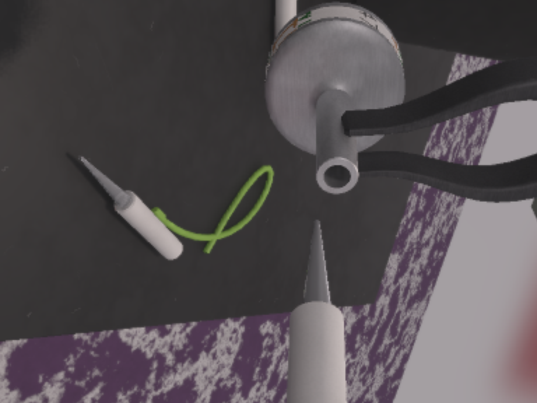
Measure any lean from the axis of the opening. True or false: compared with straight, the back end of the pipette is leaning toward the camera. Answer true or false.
true
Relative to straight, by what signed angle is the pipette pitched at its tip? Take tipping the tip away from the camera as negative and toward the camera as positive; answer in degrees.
-2°
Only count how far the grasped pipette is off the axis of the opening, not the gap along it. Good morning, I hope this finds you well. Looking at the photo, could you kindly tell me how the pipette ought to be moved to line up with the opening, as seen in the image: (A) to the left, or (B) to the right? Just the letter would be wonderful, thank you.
B
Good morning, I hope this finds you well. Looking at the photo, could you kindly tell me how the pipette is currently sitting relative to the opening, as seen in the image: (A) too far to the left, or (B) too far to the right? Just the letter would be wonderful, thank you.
A
